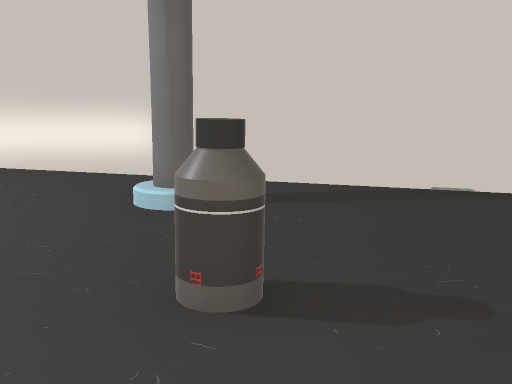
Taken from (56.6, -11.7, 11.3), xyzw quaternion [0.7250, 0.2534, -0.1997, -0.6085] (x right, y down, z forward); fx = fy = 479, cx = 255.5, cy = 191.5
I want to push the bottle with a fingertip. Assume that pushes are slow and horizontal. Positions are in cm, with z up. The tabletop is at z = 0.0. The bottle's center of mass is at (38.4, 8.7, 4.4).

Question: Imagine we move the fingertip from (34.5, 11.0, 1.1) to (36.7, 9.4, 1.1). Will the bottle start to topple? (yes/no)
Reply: no
